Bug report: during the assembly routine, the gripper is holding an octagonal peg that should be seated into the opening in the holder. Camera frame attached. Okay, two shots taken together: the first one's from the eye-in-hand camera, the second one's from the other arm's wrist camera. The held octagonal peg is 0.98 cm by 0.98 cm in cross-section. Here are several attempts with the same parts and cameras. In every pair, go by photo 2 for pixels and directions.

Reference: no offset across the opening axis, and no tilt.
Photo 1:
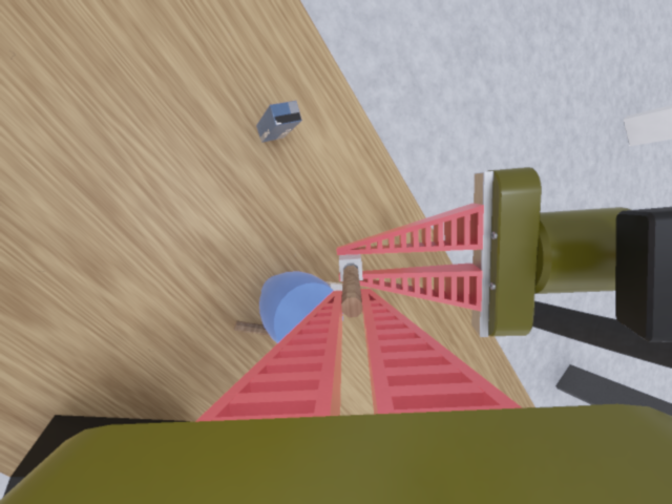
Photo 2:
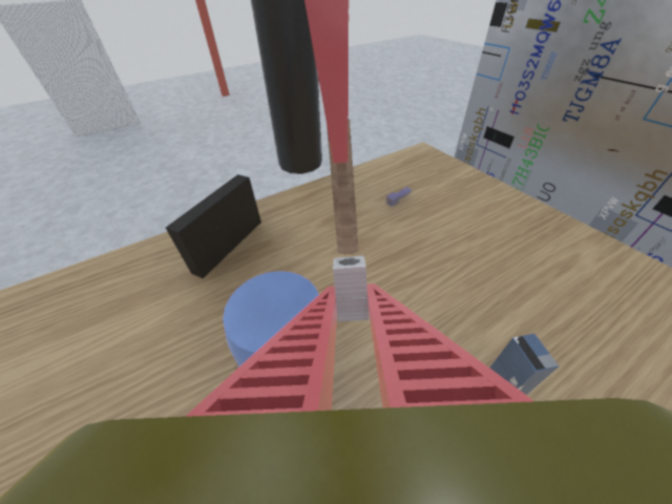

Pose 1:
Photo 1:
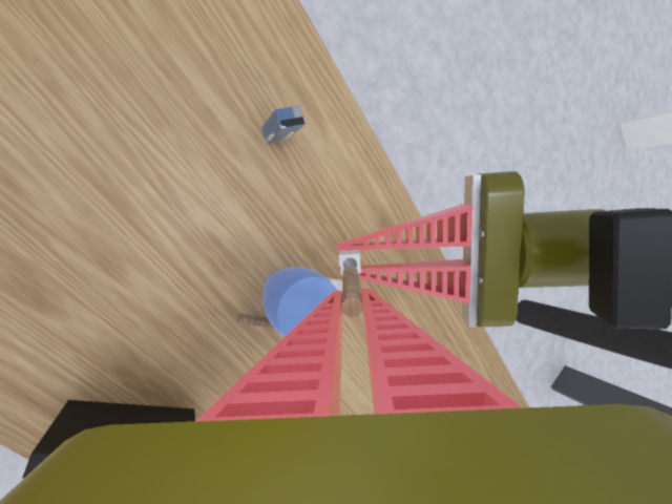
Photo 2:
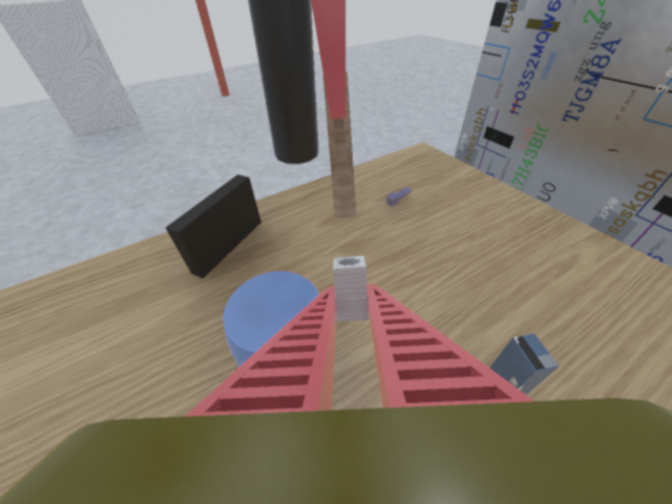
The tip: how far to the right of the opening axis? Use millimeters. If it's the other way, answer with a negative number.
0.1
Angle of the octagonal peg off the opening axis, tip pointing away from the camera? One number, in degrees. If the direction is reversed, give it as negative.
0
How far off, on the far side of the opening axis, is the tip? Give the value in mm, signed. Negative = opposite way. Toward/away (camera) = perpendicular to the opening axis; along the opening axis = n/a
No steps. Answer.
-0.1
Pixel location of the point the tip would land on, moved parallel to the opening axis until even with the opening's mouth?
[349, 261]

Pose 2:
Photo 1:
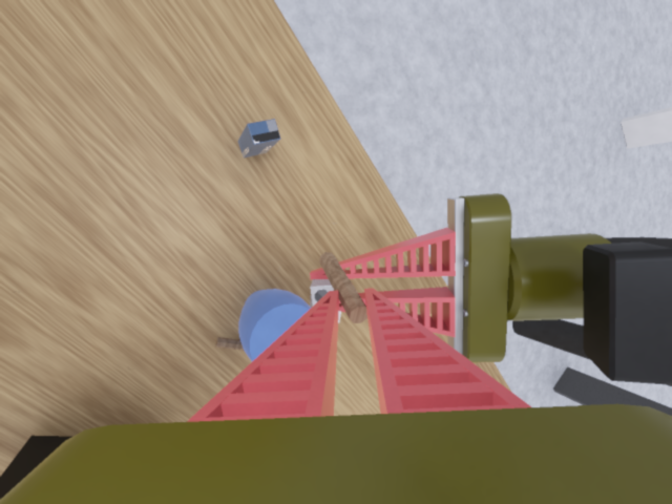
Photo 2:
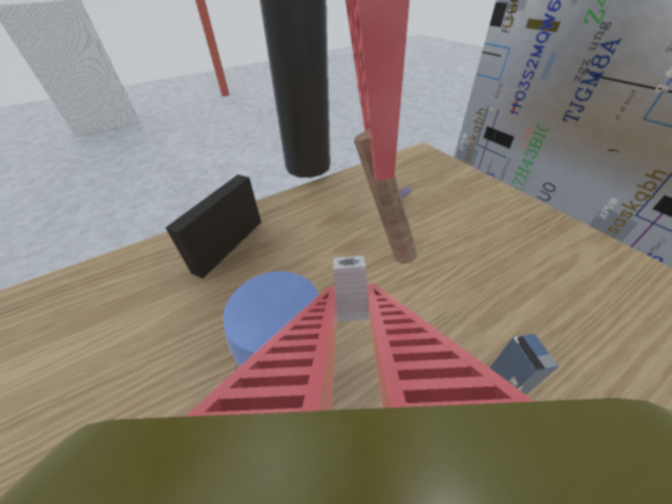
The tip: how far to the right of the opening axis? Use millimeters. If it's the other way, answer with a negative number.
26.4
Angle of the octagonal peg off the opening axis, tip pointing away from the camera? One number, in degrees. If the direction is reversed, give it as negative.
20
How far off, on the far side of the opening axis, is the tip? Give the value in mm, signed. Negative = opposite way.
-3.3
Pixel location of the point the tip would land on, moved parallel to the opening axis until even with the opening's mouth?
[406, 261]

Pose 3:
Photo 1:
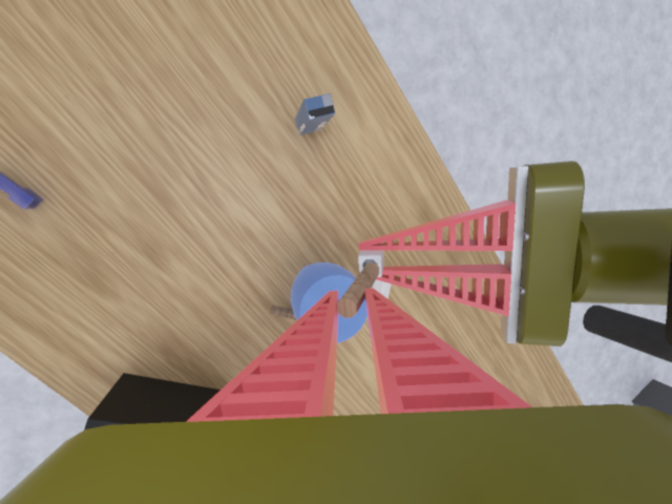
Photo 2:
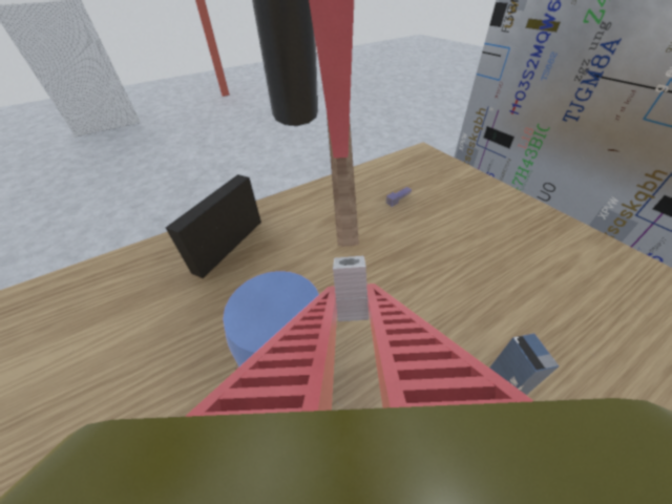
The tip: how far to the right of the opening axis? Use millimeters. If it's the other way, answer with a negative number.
0.3
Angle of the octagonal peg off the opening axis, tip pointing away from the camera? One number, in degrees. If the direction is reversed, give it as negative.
-6
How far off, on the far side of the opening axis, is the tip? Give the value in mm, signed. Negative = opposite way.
-2.4
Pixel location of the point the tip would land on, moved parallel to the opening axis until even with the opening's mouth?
[349, 263]

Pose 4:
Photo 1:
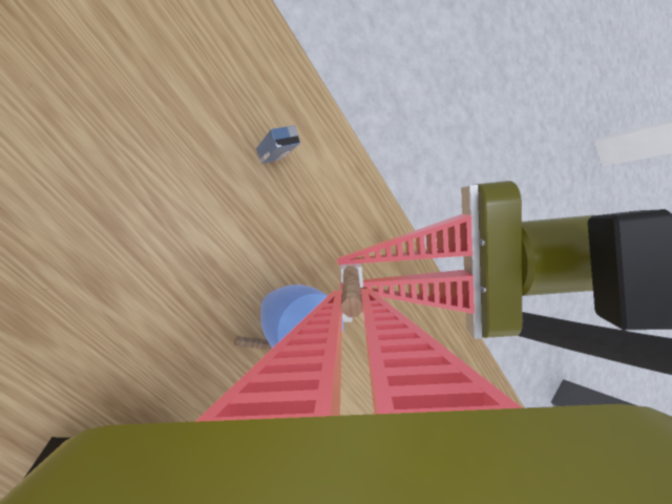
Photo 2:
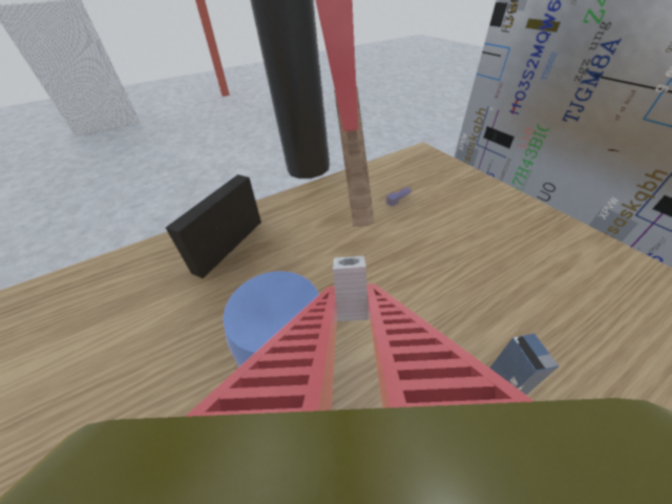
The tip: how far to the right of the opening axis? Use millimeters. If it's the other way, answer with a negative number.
8.0
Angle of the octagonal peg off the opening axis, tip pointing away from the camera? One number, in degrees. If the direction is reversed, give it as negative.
-2
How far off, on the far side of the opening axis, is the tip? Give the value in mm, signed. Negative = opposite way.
1.0
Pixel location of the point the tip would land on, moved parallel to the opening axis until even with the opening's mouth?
[365, 259]
